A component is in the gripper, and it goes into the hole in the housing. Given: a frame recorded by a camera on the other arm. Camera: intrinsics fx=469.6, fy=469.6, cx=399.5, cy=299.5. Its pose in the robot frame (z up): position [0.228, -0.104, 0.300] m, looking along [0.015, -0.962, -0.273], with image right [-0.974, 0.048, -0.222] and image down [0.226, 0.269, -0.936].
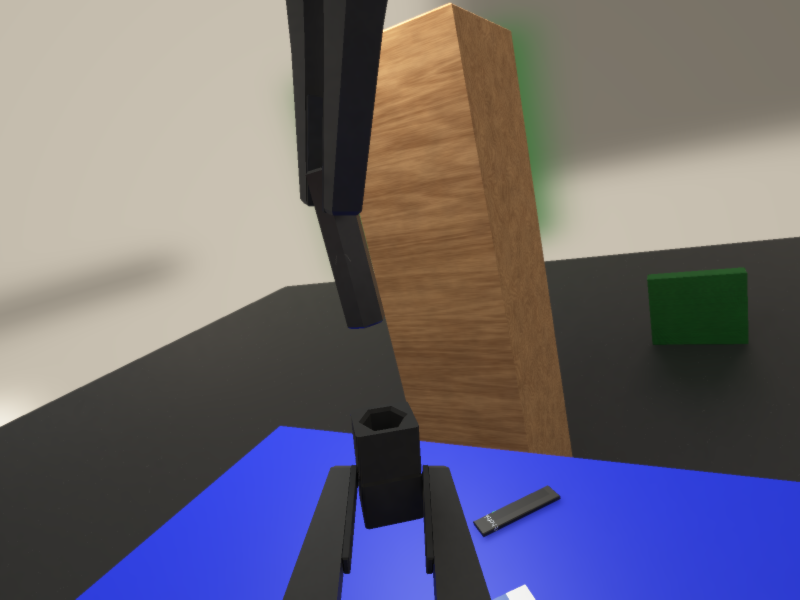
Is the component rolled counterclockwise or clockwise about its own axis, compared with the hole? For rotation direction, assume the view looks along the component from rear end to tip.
counterclockwise
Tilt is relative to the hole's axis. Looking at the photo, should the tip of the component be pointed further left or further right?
It should be pointed further left.
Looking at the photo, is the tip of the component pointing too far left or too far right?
It's pointing too far right.
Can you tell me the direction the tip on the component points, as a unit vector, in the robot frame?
[-0.01, 0.05, -1.00]
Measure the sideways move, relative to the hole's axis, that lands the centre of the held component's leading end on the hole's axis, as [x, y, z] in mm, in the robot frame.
[-1.8, 0.3, -0.3]
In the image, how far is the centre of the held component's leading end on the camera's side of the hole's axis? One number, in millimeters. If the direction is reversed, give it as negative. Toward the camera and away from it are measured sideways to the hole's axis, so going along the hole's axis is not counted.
-0.3
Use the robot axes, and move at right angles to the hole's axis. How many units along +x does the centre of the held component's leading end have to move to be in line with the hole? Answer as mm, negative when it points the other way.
-1.8
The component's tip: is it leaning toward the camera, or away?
toward
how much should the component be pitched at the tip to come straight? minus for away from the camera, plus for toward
-3°
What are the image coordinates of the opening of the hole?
[383, 417]
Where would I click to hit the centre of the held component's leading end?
[367, 323]
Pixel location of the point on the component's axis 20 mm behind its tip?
[345, 239]
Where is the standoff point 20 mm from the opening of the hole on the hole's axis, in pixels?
[376, 342]
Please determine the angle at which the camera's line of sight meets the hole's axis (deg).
60°
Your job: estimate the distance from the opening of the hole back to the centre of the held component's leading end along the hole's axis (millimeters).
24.9 mm
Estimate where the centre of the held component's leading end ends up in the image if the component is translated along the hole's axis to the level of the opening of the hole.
[375, 418]
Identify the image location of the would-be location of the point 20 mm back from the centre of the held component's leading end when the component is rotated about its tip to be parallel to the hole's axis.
[359, 238]
